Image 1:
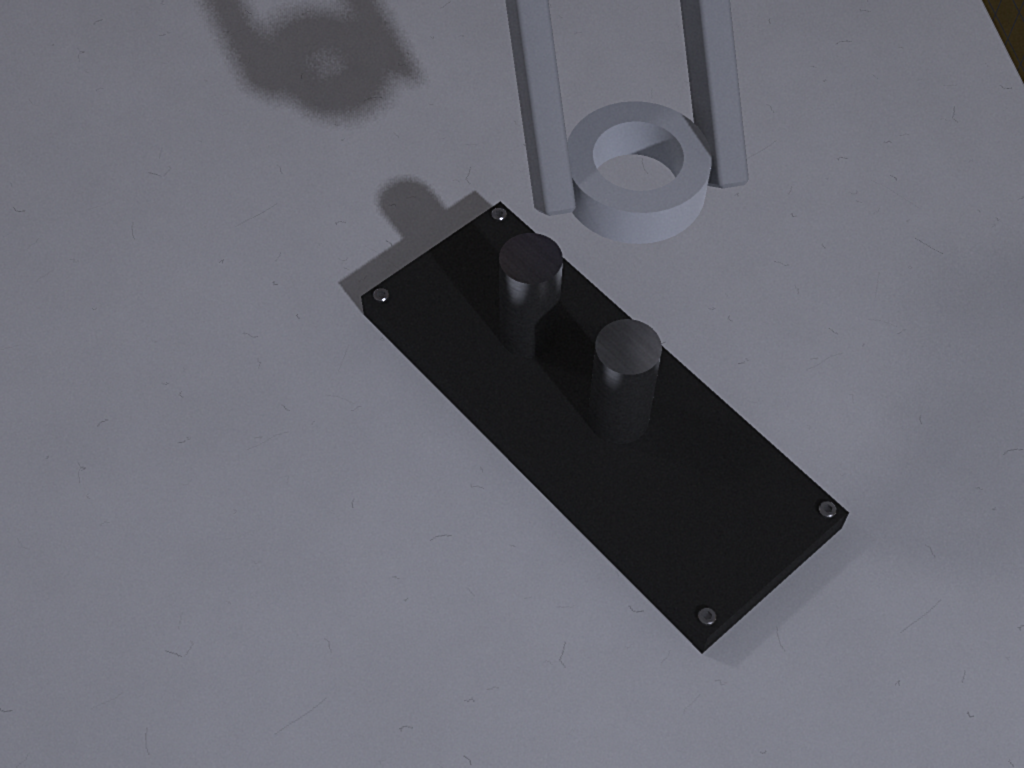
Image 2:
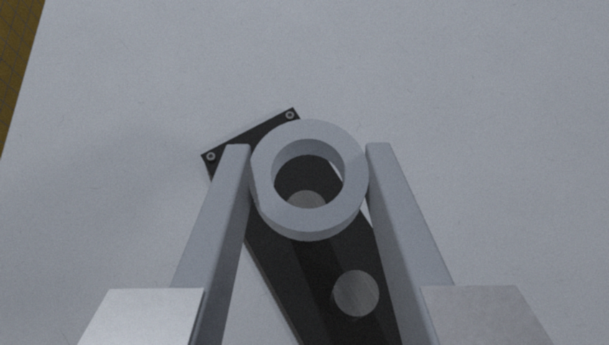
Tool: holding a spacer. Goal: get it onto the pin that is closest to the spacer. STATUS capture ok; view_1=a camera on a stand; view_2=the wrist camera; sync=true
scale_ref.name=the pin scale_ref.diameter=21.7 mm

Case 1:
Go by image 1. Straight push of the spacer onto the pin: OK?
No. Shift the spacer 4.7 mm right and 9.8 mm to the near side. Then guide it straight on.
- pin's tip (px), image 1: (628, 346)
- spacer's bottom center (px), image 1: (634, 187)
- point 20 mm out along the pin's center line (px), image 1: (633, 311)
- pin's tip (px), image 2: (305, 210)
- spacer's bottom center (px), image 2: (308, 186)
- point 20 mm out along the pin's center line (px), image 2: (305, 198)
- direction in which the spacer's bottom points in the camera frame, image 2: [0.02, 0.36, 0.93]
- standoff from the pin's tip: 67.3 mm
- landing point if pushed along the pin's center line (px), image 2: (308, 230)
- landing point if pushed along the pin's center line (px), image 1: (617, 320)
